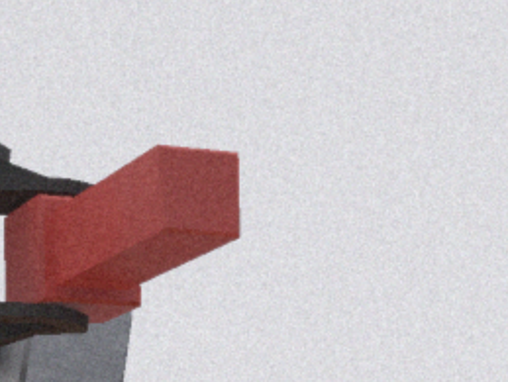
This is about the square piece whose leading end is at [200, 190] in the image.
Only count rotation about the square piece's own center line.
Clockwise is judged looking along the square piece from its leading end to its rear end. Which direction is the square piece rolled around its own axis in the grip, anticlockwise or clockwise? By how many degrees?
Anticlockwise, 9 deg
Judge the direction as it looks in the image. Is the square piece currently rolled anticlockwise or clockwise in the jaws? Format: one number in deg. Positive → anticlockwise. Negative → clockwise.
+9
